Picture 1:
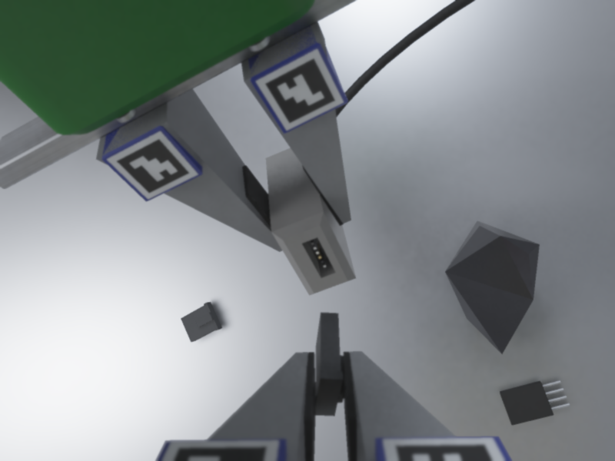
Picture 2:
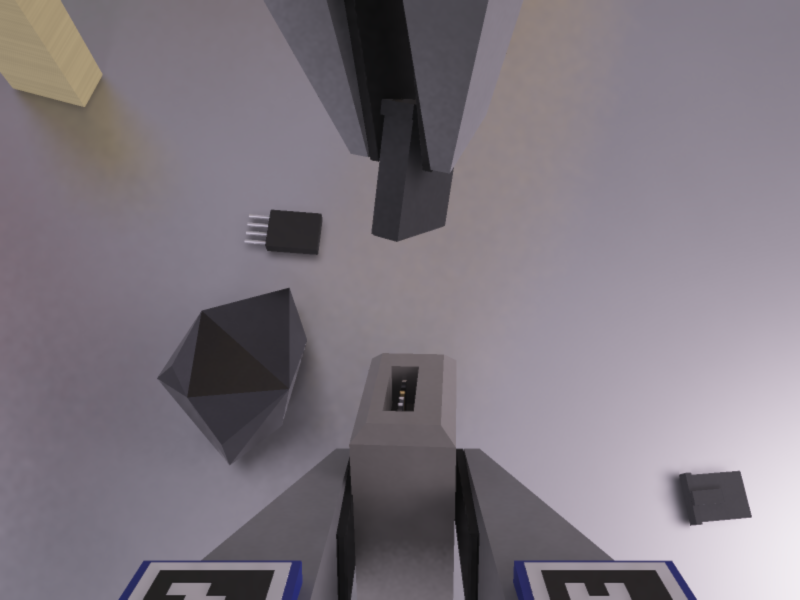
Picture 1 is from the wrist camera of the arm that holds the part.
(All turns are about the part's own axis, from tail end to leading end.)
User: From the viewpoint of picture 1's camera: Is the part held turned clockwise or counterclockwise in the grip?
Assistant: clockwise
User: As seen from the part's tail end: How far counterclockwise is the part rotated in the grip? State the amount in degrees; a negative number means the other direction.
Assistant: -6.4
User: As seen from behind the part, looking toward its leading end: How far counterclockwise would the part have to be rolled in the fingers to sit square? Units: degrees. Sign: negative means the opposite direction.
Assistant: 6.4
